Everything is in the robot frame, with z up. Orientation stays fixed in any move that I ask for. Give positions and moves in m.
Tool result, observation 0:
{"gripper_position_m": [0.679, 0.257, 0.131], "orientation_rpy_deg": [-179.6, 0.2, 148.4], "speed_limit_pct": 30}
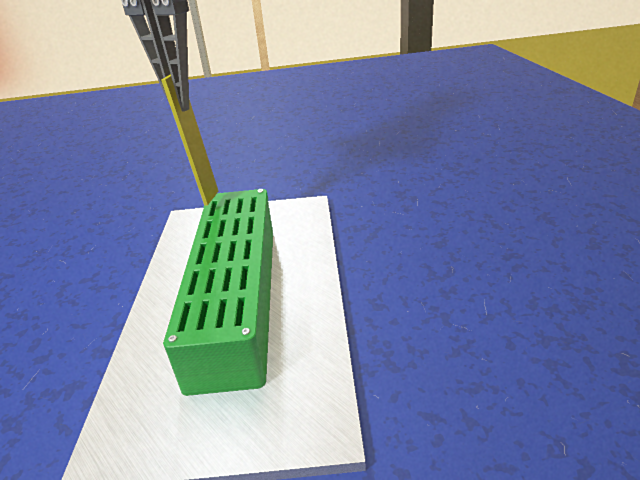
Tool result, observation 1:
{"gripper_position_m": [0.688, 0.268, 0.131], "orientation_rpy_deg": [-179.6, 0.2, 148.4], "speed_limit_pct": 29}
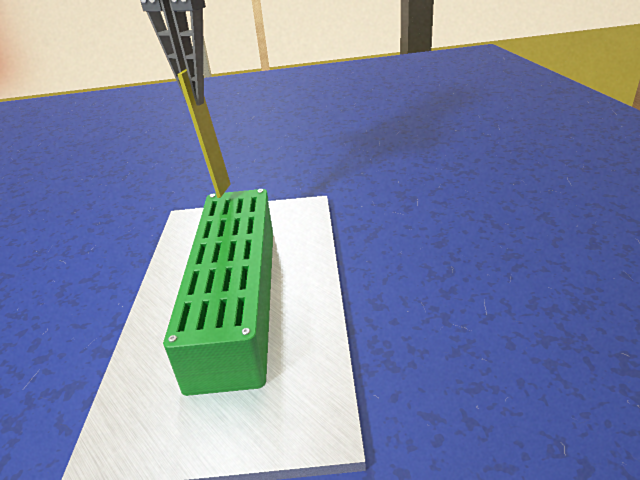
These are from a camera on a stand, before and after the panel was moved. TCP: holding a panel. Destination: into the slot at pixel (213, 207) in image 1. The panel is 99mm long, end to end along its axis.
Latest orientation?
[-179.6, 0.2, 148.4]

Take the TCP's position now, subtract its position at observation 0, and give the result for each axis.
[0.009, 0.011, 0.000]

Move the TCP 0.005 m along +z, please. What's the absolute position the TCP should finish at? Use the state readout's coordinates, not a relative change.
[0.688, 0.268, 0.136]
